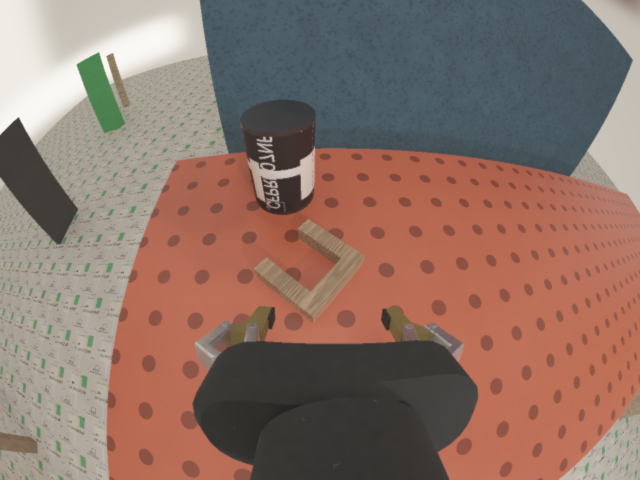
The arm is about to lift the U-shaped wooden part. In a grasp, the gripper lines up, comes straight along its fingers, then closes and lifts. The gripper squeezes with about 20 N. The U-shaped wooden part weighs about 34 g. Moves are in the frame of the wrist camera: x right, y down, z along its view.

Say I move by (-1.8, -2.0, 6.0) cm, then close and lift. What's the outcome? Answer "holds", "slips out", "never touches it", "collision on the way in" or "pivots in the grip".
never touches it
